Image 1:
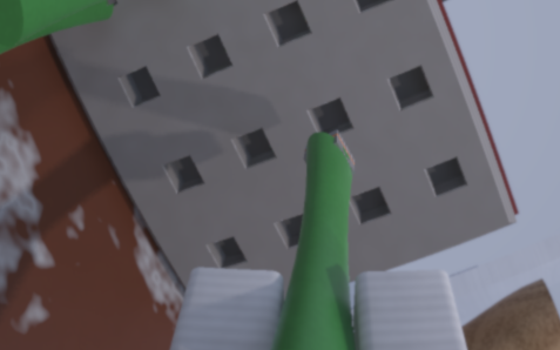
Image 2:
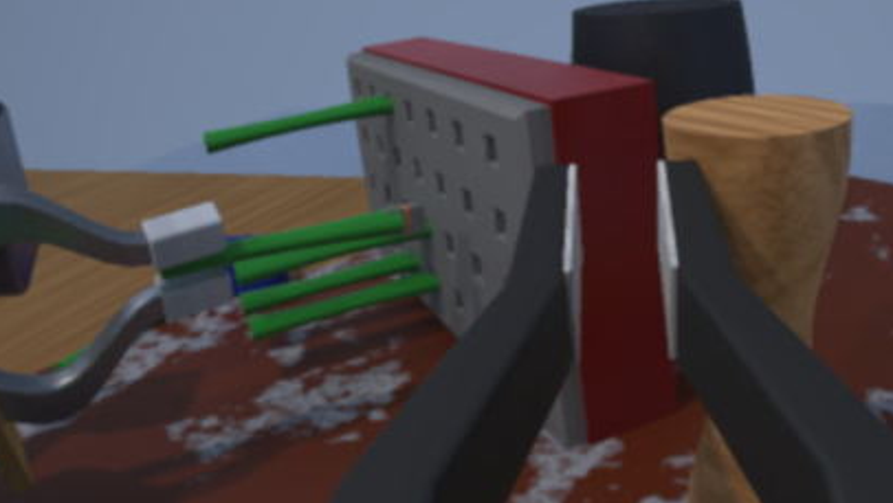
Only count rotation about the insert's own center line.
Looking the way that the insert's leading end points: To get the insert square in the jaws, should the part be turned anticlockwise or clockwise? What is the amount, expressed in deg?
clockwise, 29 degrees

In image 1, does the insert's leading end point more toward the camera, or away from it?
away
